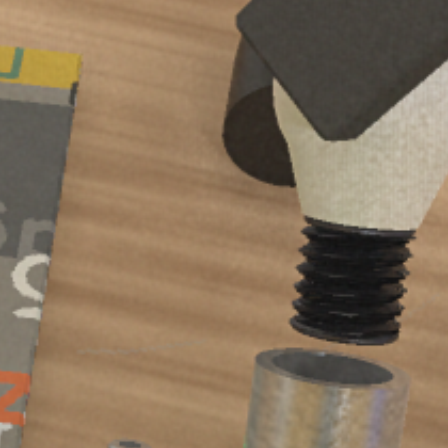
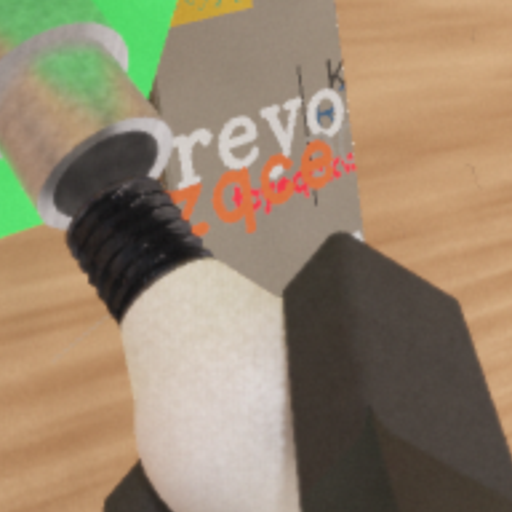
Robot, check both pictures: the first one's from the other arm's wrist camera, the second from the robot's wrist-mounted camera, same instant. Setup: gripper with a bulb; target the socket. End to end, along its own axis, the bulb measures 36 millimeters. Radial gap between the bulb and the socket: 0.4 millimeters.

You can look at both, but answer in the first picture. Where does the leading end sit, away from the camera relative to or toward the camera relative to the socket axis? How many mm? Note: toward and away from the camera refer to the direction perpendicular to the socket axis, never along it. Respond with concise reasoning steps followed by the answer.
The first picture: leading end at (343, 332), socket at (332, 367)
The second picture: leading end at (112, 212), socket at (107, 174)
Let g be the gap along the axis, d the offset away from the first picture's camera, and s the offset to the right in the first picture
s ≈ 0.6 mm
In the first picture it looks 3.8 mm out along the axis: 0.97 g + 0.23 d = 3.8
In the second picture it looks -1.8 mm across the axis (right is positive): -0.65 d - 0.76 s = -1.8
Solving: g = 3.4 mm, d = 2.1 mm
=> away, 2.1 mm
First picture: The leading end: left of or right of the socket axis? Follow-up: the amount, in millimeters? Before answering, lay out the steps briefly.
Leading end at (343, 332), socket at (332, 367)
Gap along the axis ≈ 3.4 mm
Pushed straight in, it lands at (338, 364)
Its miss has a component of 5.6 px right
Scale that way ≈ 9.58 px/mm
Offset = 5.6 / 9.58 = 0.6 mm
=> right, 0.6 mm
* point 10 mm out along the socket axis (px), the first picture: (346, 273)
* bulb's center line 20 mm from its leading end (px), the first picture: (371, 140)
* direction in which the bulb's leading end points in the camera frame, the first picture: [-0.11, 0.96, 0.27]
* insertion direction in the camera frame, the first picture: [-0.11, 0.96, 0.27]
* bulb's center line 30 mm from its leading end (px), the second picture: (280, 456)
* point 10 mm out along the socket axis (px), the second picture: (156, 244)
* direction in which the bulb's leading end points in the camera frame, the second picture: [-0.56, -0.64, 0.53]
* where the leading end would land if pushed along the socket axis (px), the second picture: (96, 189)
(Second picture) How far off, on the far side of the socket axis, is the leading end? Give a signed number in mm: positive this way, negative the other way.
1.3
